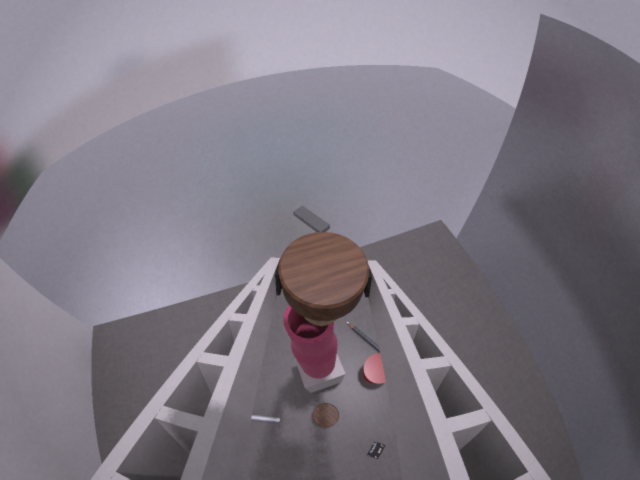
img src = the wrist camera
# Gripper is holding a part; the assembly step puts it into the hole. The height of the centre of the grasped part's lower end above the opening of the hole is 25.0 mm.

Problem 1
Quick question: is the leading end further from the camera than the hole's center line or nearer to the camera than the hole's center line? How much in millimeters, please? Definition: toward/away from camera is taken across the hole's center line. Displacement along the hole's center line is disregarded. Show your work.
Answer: Leading end at (321,307), hole at (308,318)
Gap along the axis ≈ 25.0 mm
Pushed straight in, it lands at (322,322)
Its miss has a component of 6.3 px nearer to the camera
Scale that way ≈ 1.52 px/mm
Offset = 6.3 / 1.52 = 4.1 mm
Answer: Nearer, 4.1 mm
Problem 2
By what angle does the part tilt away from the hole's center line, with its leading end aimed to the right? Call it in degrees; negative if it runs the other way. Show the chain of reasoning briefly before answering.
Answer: Leading end at (321,307)
30 mm back along its center line: (323,278)
If it were straight, that would be at (319,278)
The difference has a component of 3.9 px to the right
At about 2.42 px/mm, that's 3.9 / 2.42 = 1.6 mm
Its top leans asin(1.6 / 30) = 3° that way, so its leading end points to the left
Answer: -3
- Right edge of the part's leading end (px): (340,304)
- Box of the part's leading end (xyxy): [301, 289, 341, 325]
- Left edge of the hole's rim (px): (287,321)
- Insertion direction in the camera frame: [0.03, 0.62, 0.78]
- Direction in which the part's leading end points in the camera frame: [-0.02, 0.62, 0.78]
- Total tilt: 3°
